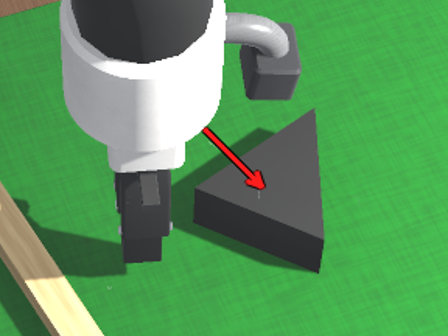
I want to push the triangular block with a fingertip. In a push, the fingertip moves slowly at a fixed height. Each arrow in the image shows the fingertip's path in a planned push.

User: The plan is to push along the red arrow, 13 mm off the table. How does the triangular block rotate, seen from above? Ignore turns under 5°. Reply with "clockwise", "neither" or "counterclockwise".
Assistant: neither
